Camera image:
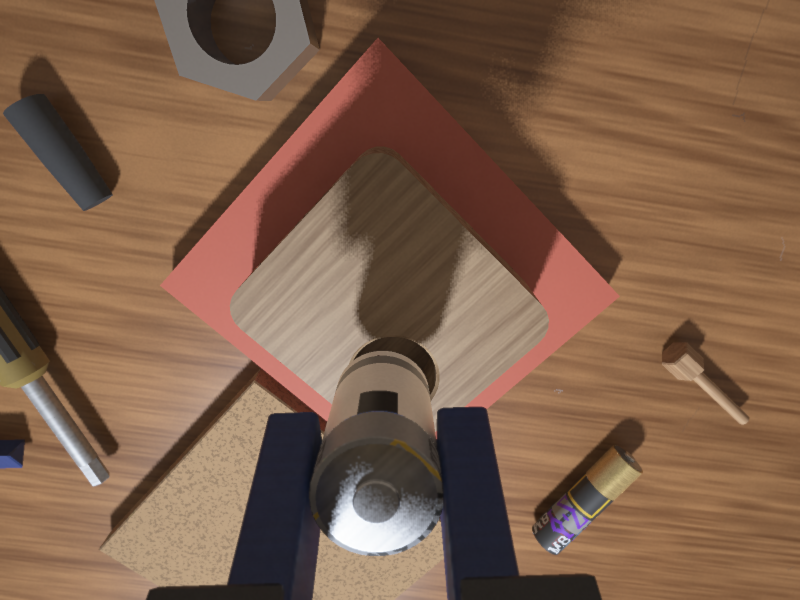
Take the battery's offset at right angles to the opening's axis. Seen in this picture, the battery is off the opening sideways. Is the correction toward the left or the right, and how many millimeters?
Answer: Toward the right, 2.9 mm

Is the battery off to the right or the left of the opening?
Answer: It's off to the left.

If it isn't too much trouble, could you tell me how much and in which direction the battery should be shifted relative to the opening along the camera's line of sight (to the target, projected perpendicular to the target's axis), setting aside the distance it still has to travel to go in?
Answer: 3.8 mm away from the camera

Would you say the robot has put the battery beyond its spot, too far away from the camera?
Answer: No

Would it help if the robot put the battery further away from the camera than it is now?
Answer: Yes

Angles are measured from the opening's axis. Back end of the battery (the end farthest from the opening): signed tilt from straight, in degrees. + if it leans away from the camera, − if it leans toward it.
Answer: -6°

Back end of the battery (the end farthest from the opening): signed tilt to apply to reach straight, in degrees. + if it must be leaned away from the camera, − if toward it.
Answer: 6°

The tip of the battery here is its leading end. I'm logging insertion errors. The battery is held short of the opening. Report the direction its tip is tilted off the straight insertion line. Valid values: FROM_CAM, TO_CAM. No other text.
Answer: FROM_CAM
